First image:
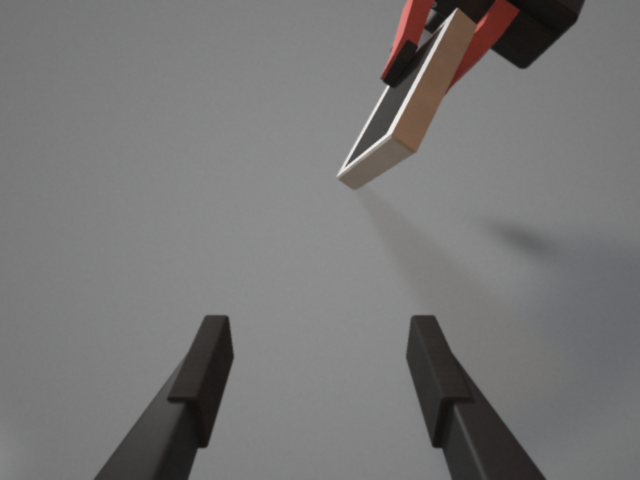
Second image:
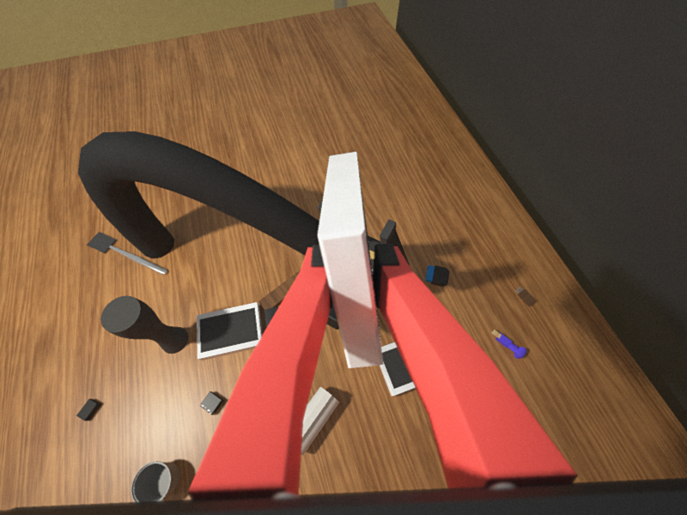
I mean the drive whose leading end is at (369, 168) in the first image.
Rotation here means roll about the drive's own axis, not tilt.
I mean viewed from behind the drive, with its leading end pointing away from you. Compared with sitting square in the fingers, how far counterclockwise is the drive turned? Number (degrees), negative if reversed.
9
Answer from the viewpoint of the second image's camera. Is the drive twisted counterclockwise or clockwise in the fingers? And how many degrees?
counterclockwise, 9°
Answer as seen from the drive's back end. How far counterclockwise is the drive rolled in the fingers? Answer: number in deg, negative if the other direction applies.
9
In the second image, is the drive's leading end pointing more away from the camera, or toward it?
away
